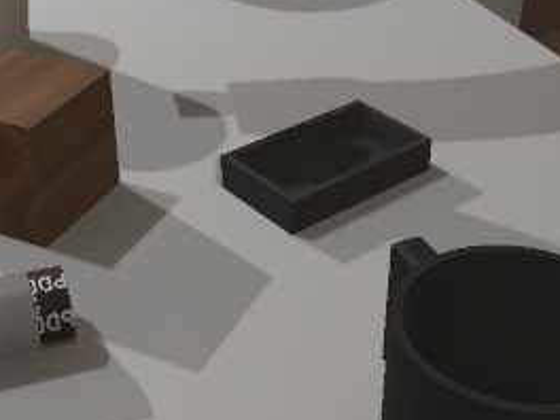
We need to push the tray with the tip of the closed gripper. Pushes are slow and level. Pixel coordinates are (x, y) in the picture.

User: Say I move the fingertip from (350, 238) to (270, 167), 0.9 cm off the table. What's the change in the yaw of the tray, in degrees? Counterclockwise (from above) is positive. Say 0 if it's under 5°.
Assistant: -45
